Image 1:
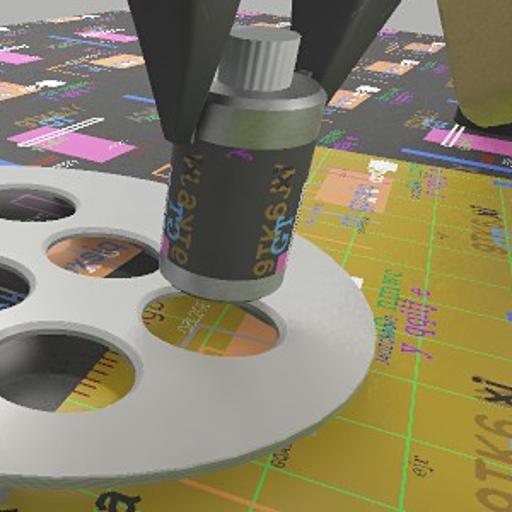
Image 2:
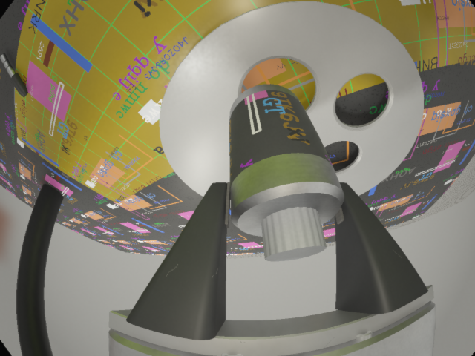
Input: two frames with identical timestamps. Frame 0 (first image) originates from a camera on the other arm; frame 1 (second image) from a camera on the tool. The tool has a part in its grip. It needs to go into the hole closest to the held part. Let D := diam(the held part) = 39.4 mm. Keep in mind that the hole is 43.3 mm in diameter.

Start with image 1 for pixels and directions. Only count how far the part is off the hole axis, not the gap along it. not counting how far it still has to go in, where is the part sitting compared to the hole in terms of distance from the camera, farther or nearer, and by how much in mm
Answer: farther, 11.5 mm

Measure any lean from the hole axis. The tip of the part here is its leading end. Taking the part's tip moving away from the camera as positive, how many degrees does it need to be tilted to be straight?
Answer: -4°
